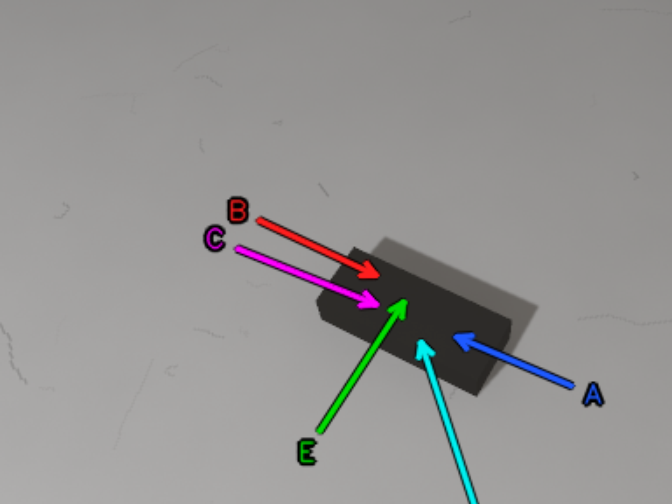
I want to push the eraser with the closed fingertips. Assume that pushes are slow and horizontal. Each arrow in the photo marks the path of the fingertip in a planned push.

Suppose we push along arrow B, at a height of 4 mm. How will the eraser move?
It slides, and turns clockwise by about 10° (seen from above).

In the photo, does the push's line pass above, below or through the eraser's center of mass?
Above it

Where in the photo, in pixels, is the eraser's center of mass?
(413, 319)

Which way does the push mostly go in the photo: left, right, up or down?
right
